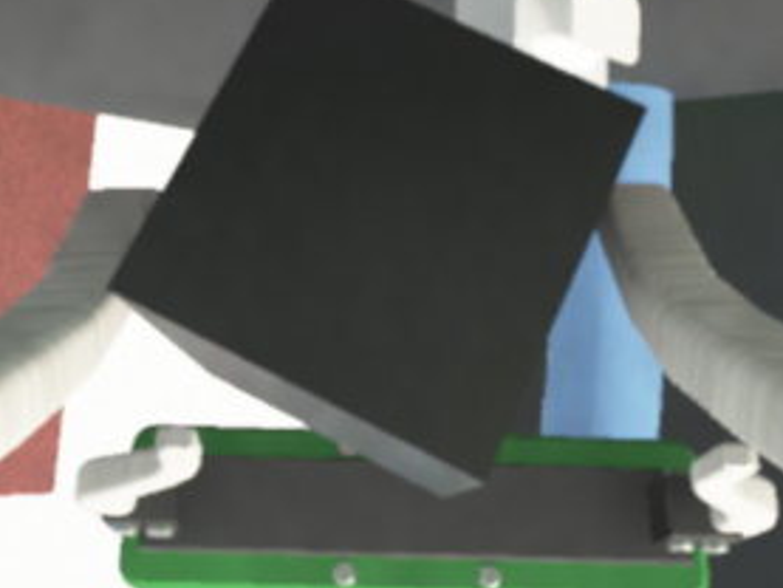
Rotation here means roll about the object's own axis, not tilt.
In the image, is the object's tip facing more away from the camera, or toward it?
Away
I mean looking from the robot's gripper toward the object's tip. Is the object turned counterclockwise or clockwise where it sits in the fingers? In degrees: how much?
Clockwise, 26.7°
